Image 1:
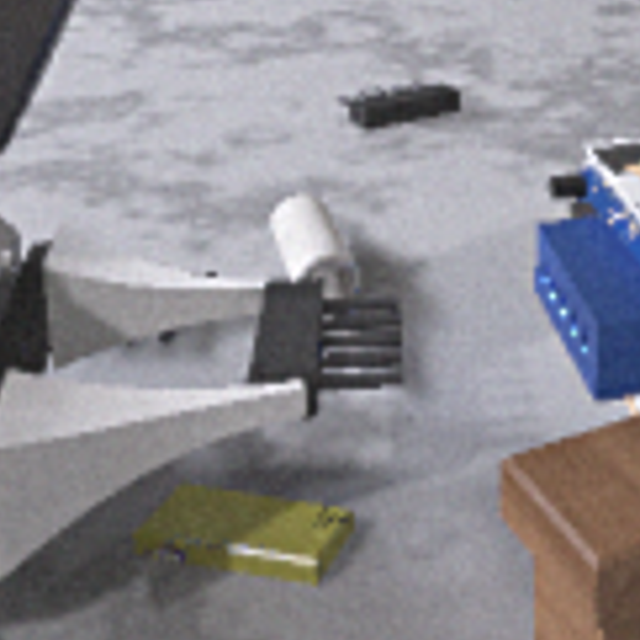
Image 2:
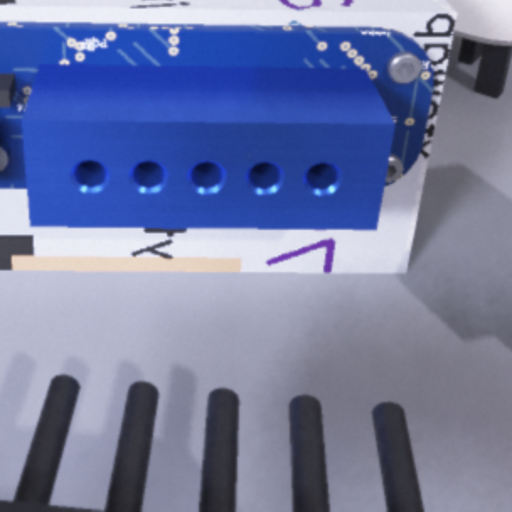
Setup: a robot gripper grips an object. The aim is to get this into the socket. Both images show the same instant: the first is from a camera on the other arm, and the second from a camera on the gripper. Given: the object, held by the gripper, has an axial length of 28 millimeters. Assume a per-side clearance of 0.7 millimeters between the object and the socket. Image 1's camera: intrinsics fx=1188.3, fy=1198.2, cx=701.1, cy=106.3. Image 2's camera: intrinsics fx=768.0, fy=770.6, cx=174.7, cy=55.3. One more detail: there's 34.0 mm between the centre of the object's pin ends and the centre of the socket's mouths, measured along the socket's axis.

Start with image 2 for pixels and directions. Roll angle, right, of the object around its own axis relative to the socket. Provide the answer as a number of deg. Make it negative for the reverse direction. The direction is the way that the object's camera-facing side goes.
-1

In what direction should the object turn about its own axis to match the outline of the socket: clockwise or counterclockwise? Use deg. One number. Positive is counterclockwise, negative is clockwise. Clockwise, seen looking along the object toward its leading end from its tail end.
-1

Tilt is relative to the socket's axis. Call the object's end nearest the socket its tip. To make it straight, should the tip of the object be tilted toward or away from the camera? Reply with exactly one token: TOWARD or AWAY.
TOWARD

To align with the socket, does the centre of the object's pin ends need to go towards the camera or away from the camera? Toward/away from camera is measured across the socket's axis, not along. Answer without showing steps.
Towards

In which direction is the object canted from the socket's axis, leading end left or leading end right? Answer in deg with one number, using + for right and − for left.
7
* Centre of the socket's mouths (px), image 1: (563, 306)
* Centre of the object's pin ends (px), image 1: (401, 338)
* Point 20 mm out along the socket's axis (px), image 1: (470, 317)
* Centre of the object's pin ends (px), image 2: (223, 399)
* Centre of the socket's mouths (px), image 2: (206, 177)
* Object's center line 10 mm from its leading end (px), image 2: (218, 492)
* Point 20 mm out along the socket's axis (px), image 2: (215, 278)
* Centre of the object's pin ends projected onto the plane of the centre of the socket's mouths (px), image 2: (206, 193)
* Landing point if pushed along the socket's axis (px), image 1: (563, 317)

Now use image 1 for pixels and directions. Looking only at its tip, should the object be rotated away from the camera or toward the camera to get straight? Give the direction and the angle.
Away from the camera, 5°

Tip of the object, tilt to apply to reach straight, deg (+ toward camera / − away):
-5°
